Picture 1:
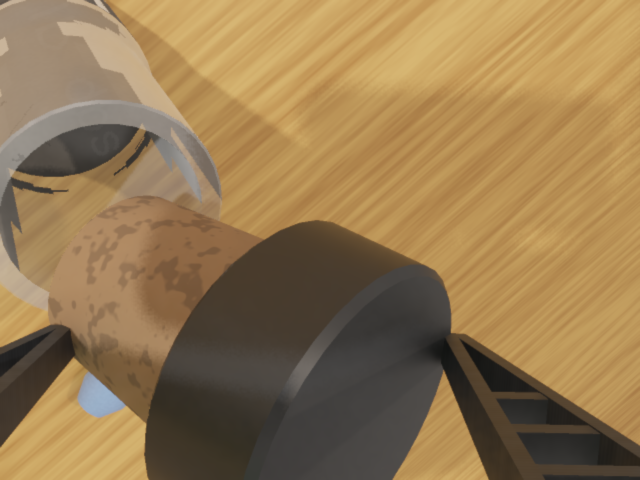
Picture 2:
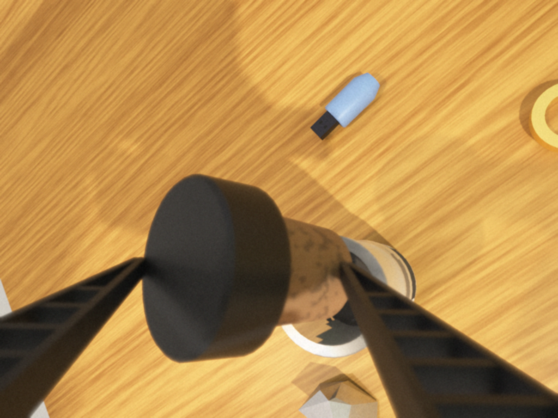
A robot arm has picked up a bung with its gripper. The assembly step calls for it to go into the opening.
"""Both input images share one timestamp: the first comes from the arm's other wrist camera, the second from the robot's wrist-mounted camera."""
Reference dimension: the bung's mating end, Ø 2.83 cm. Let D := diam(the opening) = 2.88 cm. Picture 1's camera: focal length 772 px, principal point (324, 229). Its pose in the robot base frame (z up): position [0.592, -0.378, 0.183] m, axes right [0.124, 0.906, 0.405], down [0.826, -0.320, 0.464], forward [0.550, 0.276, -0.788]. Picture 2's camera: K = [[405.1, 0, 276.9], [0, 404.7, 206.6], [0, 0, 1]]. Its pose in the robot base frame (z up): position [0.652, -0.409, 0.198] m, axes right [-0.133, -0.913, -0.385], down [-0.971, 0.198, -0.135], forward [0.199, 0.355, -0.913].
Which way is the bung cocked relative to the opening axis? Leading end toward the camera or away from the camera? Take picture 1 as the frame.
toward
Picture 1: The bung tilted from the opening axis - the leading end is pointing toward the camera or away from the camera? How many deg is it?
9 degrees toward
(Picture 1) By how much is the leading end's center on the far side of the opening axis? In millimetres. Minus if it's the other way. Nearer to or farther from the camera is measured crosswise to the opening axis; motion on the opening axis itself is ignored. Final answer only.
6.4
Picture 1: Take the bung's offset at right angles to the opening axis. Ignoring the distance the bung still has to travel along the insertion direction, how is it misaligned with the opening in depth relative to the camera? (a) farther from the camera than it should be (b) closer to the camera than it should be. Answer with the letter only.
a
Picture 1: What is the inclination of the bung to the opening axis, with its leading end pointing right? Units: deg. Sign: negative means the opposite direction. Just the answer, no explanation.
-26
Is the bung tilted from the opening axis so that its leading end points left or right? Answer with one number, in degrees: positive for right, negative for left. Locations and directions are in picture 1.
-26
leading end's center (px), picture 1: (126, 278)
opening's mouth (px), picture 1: (105, 217)
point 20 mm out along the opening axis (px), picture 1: (134, 289)
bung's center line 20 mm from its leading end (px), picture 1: (225, 340)
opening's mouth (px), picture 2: (327, 294)
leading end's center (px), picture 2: (317, 272)
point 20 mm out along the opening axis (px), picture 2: (305, 299)
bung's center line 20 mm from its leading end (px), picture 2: (260, 269)
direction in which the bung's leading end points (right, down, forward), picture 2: [0.76, 0.15, 0.63]
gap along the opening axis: 7.4 mm
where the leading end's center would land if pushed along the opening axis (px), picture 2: (324, 272)
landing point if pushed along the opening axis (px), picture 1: (116, 253)
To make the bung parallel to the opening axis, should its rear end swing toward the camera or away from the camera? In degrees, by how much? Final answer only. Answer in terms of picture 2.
26 degrees toward
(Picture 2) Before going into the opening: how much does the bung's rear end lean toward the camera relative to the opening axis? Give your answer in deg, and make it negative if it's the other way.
-26
